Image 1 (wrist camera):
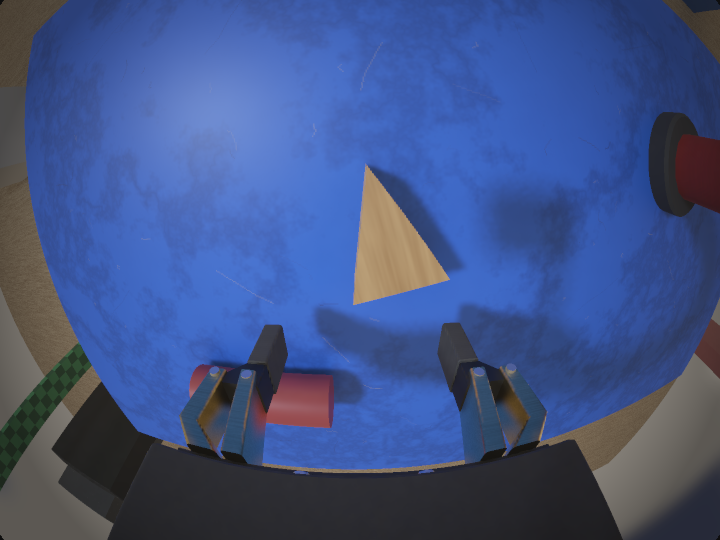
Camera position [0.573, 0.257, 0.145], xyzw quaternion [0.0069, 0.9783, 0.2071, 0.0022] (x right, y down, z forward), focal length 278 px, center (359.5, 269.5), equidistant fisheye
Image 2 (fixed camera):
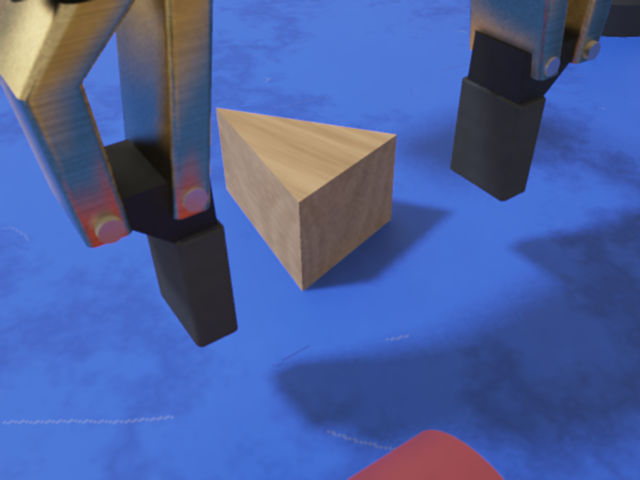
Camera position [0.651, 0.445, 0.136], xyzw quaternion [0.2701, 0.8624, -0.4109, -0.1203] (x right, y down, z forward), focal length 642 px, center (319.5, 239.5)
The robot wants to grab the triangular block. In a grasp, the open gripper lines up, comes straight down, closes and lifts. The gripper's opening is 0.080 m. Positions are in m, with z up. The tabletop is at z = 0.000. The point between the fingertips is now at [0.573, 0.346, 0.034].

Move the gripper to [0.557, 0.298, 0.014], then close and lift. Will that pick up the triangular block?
Yes.

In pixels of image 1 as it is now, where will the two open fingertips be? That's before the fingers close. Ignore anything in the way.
[312, 238] and [468, 238]

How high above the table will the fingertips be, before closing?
0.014 m

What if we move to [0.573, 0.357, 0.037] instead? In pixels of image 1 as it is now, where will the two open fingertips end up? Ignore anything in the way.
[286, 360] and [436, 359]

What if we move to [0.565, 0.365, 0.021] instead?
[307, 352] and [442, 349]

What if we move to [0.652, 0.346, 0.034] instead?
[167, 332] and [287, 341]
